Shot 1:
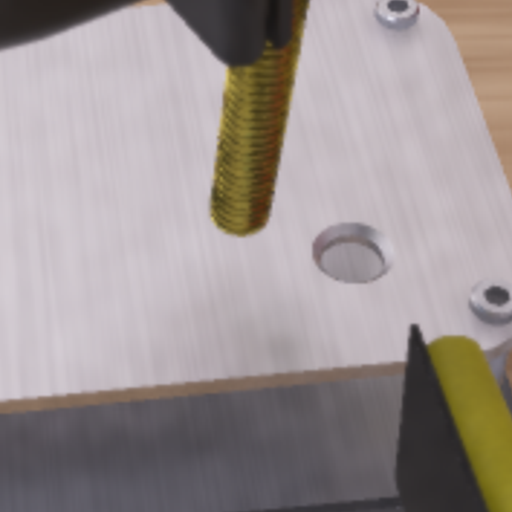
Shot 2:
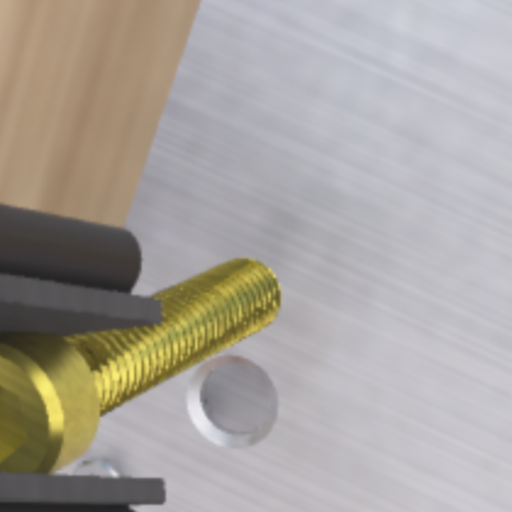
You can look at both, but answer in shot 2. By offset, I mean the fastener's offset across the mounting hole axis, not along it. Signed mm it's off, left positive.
-4 mm
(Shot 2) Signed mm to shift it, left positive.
4 mm
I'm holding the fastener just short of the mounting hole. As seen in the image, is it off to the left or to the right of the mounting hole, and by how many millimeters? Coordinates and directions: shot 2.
To the right, 4 mm
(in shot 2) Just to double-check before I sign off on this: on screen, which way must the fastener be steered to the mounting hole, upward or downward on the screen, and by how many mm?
Downward, 11 mm
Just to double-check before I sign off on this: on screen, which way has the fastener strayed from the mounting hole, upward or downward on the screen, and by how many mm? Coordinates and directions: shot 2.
Upward, 11 mm
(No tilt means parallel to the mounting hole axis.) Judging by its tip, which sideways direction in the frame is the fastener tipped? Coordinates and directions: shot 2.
Right
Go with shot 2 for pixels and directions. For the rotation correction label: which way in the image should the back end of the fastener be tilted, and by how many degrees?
Right, 6°
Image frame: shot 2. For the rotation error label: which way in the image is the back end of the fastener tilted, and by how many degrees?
Left, 6°
